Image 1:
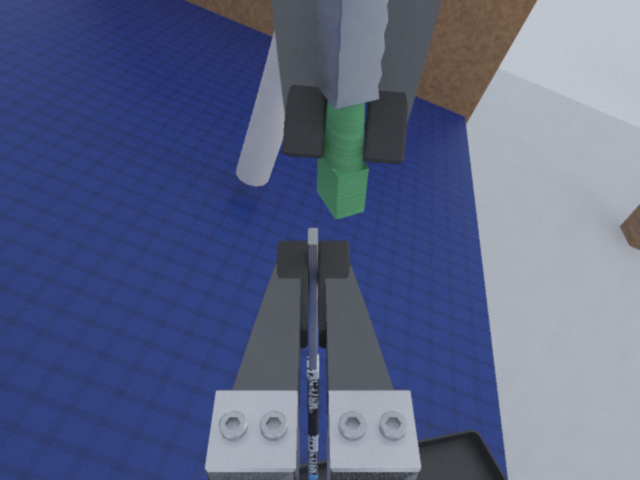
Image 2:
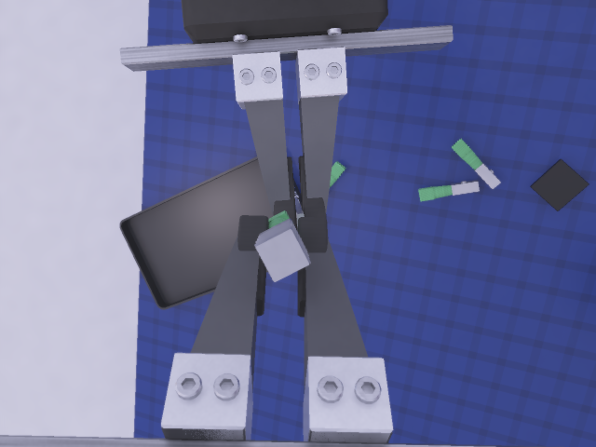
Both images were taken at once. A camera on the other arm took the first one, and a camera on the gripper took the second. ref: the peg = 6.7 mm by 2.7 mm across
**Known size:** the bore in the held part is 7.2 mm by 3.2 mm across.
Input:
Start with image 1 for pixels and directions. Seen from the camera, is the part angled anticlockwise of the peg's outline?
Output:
Yes
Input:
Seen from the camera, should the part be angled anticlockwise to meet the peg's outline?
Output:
No
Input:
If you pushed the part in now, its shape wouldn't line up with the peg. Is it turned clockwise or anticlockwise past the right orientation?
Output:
It's turned anticlockwise past it.
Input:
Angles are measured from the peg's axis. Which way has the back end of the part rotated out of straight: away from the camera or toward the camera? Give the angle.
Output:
Toward the camera, 3.9°
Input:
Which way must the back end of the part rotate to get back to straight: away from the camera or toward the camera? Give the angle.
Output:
Away from the camera, 3.9°
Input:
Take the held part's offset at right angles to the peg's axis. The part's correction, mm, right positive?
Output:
-7 mm
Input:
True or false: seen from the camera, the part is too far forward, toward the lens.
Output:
False
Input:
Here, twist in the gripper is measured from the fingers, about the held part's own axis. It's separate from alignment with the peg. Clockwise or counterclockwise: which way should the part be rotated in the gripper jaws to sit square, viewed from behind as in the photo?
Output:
Clockwise
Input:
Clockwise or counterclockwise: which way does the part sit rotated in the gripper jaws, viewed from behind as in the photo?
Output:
Counterclockwise
